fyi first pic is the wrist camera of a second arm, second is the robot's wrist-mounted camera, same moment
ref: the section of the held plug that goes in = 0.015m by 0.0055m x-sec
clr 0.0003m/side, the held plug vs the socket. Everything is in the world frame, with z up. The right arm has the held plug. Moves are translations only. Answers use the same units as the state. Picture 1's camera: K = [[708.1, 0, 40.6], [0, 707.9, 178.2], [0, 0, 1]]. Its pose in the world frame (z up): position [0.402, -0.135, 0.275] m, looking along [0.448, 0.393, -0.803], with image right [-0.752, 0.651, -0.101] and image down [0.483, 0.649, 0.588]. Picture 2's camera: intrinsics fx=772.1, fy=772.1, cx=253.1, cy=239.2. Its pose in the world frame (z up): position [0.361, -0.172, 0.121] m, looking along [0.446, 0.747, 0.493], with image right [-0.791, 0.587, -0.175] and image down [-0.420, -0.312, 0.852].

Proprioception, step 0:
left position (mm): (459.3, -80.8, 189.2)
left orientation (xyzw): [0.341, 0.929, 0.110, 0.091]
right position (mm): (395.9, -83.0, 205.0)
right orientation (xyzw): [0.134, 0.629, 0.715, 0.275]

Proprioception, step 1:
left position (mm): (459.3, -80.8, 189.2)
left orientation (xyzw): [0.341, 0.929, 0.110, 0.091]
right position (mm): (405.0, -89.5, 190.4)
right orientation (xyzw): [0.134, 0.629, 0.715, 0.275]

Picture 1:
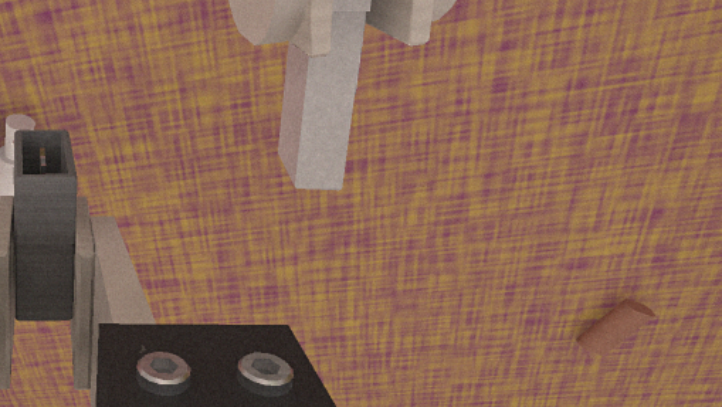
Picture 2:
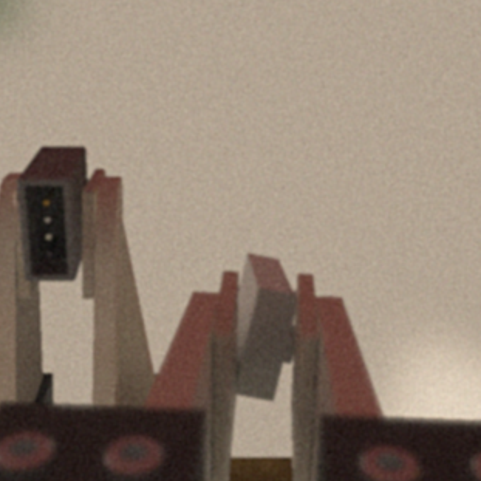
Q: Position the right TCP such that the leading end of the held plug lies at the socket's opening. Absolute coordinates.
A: (434.2, -110.2, 184.1)
